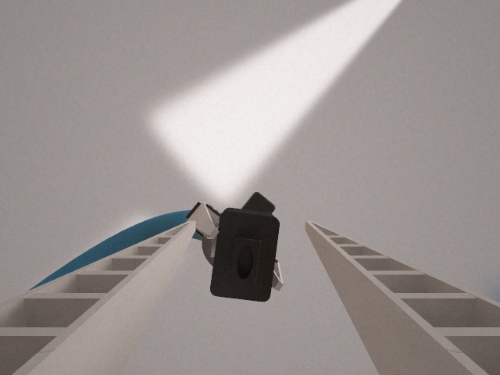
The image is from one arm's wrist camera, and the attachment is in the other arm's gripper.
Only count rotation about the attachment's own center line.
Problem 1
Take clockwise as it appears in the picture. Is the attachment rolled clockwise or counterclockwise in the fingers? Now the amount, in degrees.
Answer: Counterclockwise, 31.4°

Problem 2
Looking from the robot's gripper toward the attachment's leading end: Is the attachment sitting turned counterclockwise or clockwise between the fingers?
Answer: Clockwise

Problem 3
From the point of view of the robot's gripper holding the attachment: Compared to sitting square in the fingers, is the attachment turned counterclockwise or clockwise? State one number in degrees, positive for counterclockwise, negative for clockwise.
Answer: -31.4

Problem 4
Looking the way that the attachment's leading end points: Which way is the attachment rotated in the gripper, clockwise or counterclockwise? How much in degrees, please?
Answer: Clockwise, 31.4°
